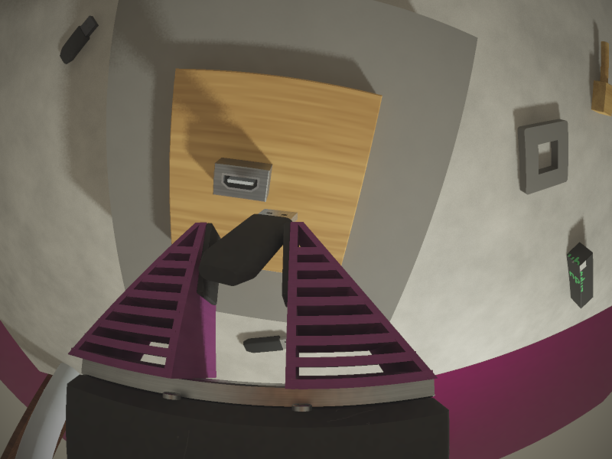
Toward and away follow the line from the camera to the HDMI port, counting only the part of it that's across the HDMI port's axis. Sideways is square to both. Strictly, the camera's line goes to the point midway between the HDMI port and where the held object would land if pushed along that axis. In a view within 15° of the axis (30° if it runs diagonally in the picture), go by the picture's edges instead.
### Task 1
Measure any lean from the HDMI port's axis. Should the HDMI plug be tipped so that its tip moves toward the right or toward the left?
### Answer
Its tip should move toward the left.
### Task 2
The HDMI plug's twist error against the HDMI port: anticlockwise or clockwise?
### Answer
The twist error is anticlockwise.
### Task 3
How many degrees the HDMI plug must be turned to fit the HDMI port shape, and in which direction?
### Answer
10° clockwise
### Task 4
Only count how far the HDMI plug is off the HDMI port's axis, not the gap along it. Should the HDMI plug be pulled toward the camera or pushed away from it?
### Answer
pulled
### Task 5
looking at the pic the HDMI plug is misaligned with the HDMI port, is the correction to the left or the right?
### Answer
to the left
